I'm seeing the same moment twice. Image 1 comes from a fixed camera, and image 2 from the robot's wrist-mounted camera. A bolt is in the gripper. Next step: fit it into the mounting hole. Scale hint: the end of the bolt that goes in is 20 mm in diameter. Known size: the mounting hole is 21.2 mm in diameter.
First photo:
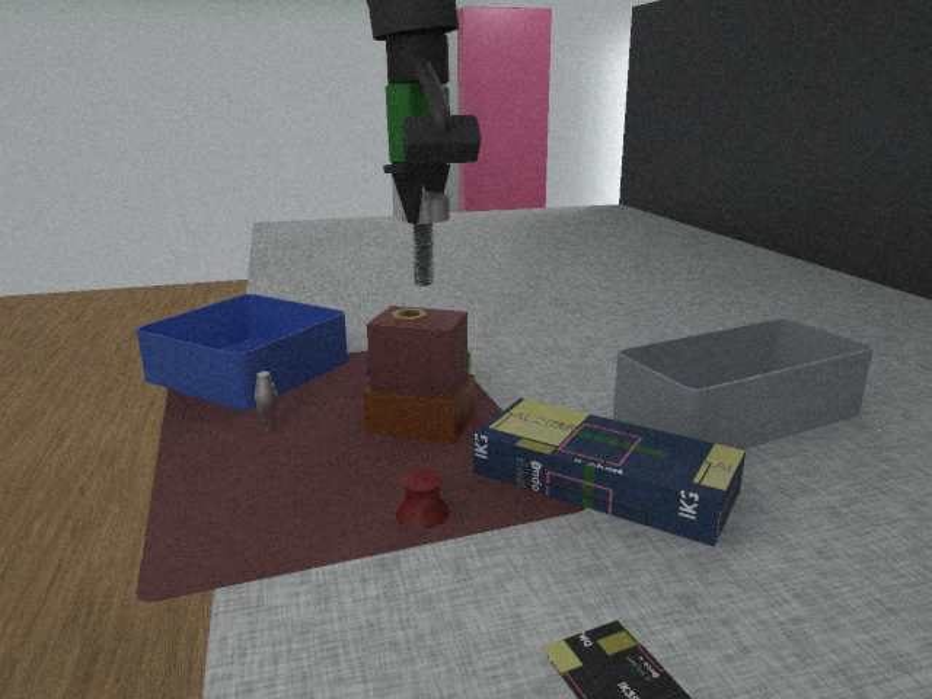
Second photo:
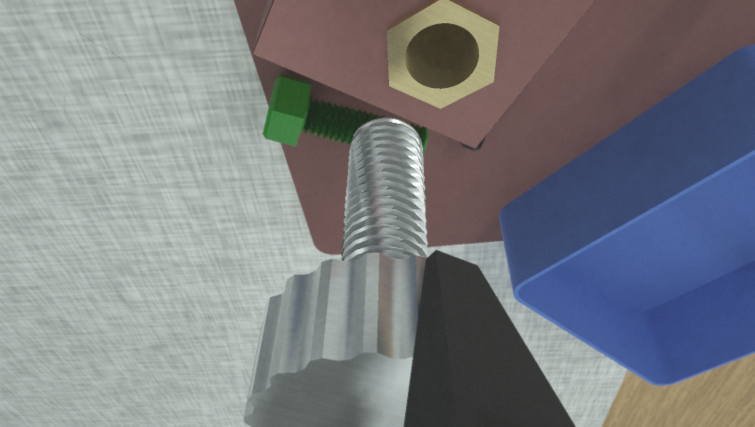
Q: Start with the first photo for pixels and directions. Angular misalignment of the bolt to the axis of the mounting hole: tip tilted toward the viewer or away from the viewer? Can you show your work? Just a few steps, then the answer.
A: If it were straight, the bolt would be seen about 75° from end-on
It's seen about 73° from end-on
Its tail end leans 75 - 73 = 2° toward the viewer, so its tip points away from the viewer
Final answer: away

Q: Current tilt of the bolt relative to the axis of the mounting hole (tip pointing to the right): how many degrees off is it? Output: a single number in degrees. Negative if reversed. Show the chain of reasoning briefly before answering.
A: Tip at [423, 283]
50 mm back along its center line: [422, 230]
If it were straight, that would be at [422, 230]
The difference has a component of 0.8 px to the right
At about 1.1 px/mm, that's 0.8 / 1.1 = 0.7 mm
Its tail end leans asin(0.7 / 50) = 1° that way, so its tip points to the left
Final answer: -1

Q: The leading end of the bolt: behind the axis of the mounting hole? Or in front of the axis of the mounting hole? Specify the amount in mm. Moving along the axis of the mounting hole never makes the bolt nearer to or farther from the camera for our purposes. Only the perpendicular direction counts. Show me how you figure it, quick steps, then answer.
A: The first photo: tip at [423, 283], mounting hole at [409, 313]
The second photo: tip at [386, 145], mounting hole at [441, 57]
Let g be the gap along the axis, d the offset away from the first photo's camera, and s the offset to the right in the first photo
s ≈ 14.2 mm
In the first photo it looks 27.3 mm out along the axis: 0.96 g + 0.3 d = 27.3
In the second photo it looks 20.9 mm out along the axis: 0.52 g + 0.81 d - 0.26 s = 20.9
Solving: g = 23.7 mm, d = 15.1 mm
Final answer: 15.1 mm behind
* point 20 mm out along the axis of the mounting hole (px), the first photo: [408, 292]
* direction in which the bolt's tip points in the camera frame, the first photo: [-0.01, 0.93, 0.38]
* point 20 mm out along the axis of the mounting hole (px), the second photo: [447, 97]
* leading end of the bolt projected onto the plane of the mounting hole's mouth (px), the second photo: [386, 95]
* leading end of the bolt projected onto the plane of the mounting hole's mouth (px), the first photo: [424, 308]

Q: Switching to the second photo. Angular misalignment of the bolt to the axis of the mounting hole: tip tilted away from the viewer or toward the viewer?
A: away

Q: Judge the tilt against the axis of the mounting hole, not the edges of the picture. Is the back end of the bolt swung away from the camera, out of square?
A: No

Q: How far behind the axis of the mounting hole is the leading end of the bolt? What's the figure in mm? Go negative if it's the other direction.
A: 11.4
